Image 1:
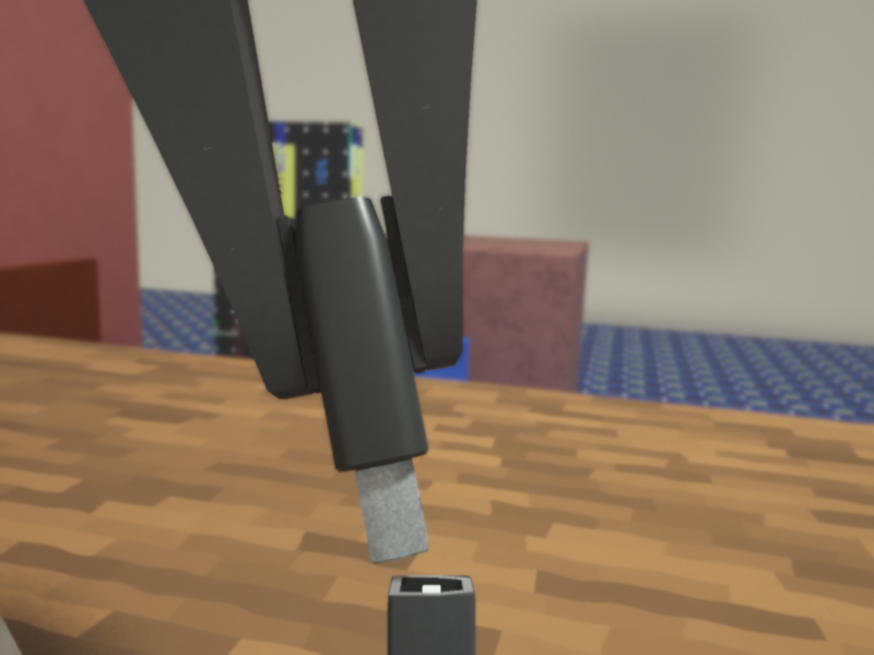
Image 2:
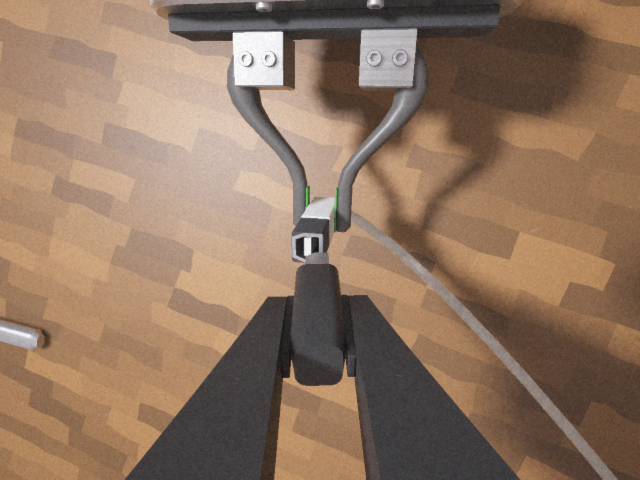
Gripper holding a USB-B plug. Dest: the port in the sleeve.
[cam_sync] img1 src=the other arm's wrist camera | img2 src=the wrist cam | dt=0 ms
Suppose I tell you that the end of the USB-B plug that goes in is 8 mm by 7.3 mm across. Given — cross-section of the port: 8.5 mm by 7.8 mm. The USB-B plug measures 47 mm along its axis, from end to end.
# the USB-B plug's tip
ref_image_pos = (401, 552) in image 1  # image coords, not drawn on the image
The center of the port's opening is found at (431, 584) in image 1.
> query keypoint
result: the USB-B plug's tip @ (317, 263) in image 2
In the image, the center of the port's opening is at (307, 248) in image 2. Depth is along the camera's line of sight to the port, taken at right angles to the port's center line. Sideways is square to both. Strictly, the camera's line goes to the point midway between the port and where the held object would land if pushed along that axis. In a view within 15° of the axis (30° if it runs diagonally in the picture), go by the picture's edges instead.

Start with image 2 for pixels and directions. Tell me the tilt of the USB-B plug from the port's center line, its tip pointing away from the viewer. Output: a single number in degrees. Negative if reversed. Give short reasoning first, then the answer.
Tip at (317, 263)
30 mm back along its center line: (317, 319)
If it were straight, that would be at (294, 318)
The difference has a component of 7.9 px toward the viewer
At about 3.19 px/mm, that's 7.9 / 3.19 = 2.5 mm
Its back end leans asin(2.5 / 30) = 5° that way, so its tip points away from the viewer
Final answer: 5
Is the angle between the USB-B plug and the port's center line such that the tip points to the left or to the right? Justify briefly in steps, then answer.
Tip at (317, 263)
30 mm back along its center line: (317, 319)
If it were straight, that would be at (294, 318)
The difference has a component of 21.4 px to the right
At about 3.98 px/mm, that's 21.4 / 3.98 = 5.4 mm
Its back end leans asin(5.4 / 30) = 10° that way, so its tip points to the left
Final answer: Left
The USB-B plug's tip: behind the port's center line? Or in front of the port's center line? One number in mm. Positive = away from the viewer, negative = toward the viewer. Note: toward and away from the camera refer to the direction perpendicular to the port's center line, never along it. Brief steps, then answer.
Image 2: tip at (317, 263), port at (307, 248)
Image 1: tip at (401, 552), port at (431, 584)
Let g be the gap along the axis, d the offset away from image 2's camera, and s the offset to the right in image 2
s ≈ 5.0 mm
In image 2 it looks 3.0 mm out along the axis: 0.48 g + 0.88 d - 0.04 s = 3.0
In image 1 it looks 4.0 mm out along the axis: 0.98 g + 0.2 d + 0.08 s = 4.0
Solving: g = 3.3 mm, d = 1.8 mm
Final answer: 1.8
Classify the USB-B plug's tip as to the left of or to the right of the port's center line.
Right
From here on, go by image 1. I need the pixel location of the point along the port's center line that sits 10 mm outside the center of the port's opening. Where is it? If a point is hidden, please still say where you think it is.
(431, 503)
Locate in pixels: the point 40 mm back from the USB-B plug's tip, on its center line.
(345, 258)
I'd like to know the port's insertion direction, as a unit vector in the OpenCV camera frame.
[0.00, 0.99, -0.12]
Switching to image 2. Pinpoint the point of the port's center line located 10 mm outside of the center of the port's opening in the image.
(300, 262)
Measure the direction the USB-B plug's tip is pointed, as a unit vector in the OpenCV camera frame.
[-0.01, -0.41, 0.91]
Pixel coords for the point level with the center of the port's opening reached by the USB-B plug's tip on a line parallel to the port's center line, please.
(318, 258)
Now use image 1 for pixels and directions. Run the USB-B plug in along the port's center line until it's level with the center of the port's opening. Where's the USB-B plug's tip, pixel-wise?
(401, 578)
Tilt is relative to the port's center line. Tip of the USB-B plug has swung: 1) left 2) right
2
